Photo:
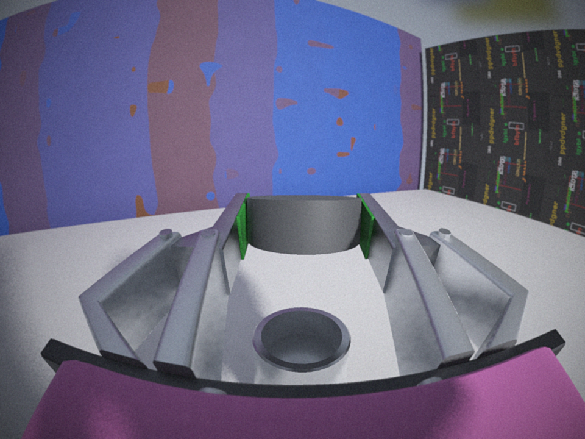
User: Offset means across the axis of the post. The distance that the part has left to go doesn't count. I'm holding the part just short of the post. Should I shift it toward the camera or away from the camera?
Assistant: I should shift it toward the camera.
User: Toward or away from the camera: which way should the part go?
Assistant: Toward the camera
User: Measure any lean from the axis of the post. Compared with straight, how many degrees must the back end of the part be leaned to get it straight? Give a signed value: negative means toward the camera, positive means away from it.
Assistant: -9°
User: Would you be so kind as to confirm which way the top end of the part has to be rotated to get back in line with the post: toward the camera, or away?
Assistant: Toward
